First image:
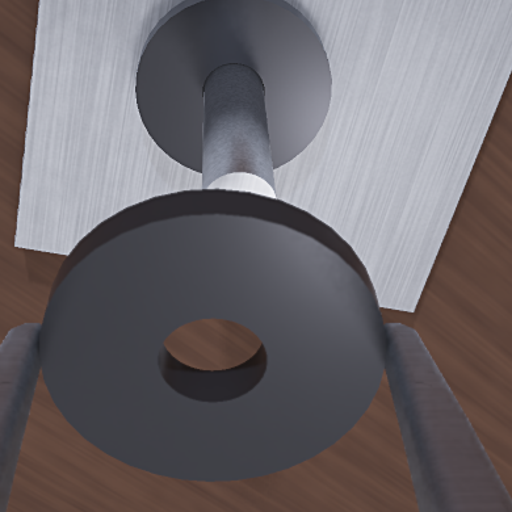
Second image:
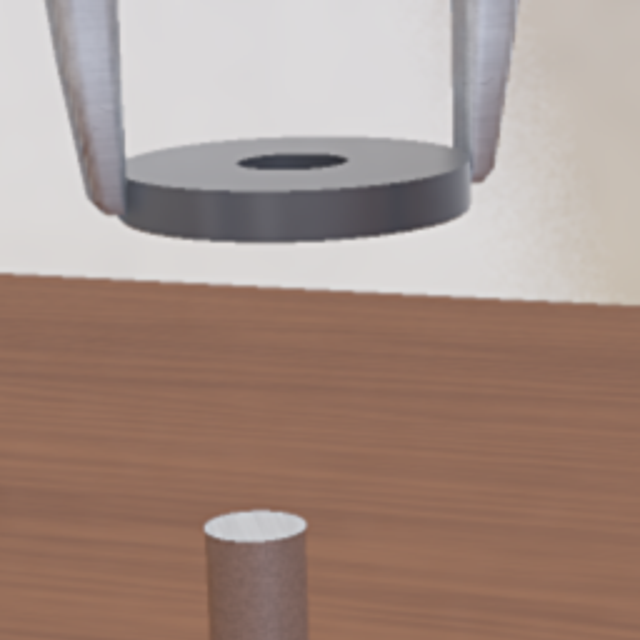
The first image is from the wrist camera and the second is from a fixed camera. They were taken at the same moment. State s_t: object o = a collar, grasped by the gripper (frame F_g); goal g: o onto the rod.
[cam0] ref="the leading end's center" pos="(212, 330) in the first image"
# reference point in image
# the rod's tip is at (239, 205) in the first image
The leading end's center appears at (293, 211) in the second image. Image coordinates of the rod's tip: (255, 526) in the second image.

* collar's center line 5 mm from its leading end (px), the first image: (212, 357)
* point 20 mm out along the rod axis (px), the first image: (242, 275)
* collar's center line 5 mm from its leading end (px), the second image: (292, 168)
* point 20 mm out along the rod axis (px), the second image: (249, 367)
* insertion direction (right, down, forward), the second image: [0.03, 0.95, 0.31]
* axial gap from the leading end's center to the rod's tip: 39.3 mm
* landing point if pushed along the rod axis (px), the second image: (303, 533)
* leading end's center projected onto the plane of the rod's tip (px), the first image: (212, 177)
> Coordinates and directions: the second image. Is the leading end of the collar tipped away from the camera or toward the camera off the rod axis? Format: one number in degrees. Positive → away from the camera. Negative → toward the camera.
0
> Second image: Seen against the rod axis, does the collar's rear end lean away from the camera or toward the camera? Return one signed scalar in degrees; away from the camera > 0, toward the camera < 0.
0
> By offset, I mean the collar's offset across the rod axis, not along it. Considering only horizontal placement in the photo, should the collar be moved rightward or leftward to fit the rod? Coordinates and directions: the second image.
It should be moved leftward.
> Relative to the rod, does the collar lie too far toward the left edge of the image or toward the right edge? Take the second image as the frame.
It lies too far toward the right edge.
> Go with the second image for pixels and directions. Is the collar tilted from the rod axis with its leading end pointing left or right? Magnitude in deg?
0°
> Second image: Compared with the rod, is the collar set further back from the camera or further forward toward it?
Further forward
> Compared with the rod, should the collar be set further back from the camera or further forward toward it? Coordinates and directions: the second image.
Further back
